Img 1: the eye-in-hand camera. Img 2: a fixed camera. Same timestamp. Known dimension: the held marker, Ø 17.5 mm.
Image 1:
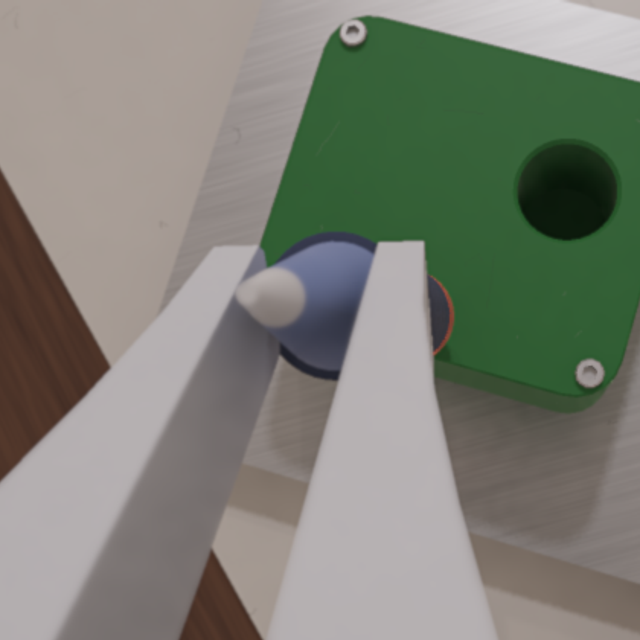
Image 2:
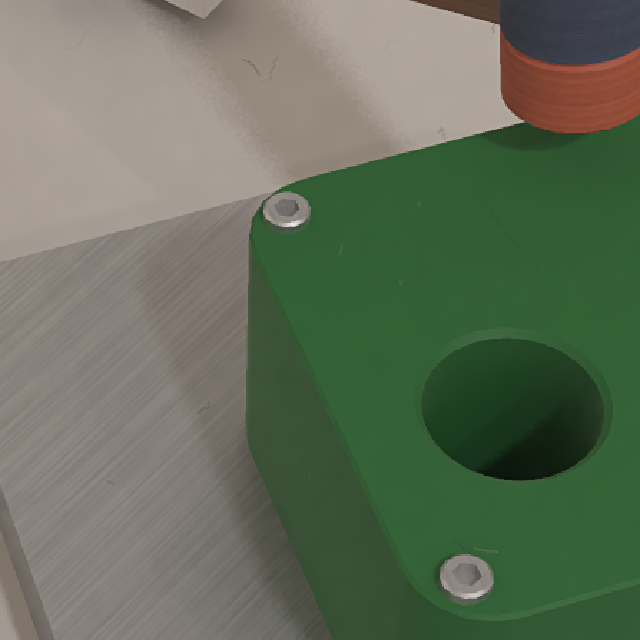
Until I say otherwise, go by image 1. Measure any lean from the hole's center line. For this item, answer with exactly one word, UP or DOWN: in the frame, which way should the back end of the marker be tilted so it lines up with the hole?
UP
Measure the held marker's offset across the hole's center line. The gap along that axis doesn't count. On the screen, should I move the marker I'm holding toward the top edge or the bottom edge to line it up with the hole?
top
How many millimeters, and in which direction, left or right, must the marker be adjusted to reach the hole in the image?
30.4 mm, right
